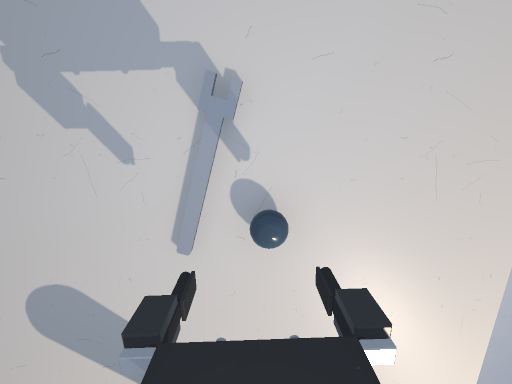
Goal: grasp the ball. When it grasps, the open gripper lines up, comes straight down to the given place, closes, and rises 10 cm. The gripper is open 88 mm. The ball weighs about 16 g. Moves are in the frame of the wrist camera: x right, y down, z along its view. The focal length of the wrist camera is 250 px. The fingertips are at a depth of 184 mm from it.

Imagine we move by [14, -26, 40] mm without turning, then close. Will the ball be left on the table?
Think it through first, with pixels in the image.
Open fingertips: [222, 234] and [320, 231]
Their height above the table: 32 mm
Way in: clear.
The fingers overlap it by 5 mm from their tips.
They meet a corner or a slope.
That's too steep for friction to hold.
Answer: Yes
